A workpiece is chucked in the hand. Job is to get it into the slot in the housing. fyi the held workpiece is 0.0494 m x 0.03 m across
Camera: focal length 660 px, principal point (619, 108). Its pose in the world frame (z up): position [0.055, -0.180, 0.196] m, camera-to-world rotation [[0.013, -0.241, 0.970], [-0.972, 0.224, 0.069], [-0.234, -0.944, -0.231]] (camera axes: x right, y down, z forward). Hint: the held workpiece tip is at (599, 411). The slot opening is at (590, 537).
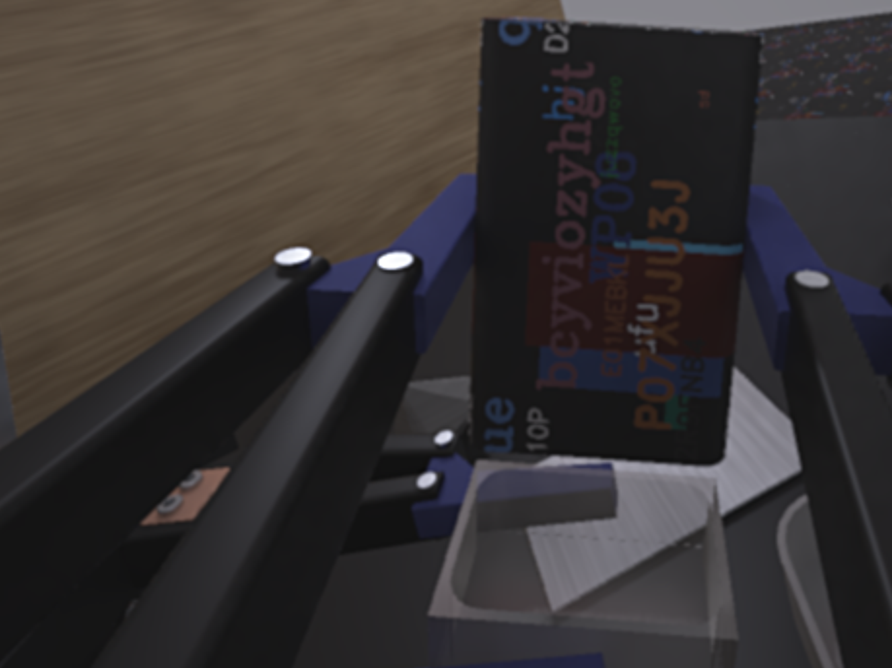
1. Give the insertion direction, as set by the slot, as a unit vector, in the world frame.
[0.00, 0.29, -0.96]
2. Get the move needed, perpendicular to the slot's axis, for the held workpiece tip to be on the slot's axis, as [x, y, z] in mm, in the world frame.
[-3.2, 0.4, 0.1]
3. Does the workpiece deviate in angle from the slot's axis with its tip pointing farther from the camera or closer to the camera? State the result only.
Closer
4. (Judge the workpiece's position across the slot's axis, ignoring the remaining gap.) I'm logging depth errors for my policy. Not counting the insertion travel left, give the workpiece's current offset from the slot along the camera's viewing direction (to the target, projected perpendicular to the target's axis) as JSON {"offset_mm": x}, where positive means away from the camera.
{"offset_mm": 3.2}
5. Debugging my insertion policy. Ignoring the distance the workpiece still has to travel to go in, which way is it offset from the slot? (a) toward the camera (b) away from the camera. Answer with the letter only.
b
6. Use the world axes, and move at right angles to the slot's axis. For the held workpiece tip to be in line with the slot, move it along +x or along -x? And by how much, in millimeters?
-x, 3.2 mm
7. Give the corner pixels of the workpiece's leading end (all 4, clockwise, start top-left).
(496, 365), (711, 380), (729, 469), (462, 450)
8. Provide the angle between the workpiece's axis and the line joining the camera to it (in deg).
57.1°
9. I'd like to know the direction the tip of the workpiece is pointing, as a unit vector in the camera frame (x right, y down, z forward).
[-0.06, 0.99, 0.14]
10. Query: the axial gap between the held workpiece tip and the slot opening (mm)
28.7 mm
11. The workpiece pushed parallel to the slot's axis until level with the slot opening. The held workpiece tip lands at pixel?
(592, 524)
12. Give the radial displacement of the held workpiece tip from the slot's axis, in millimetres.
3.3 mm
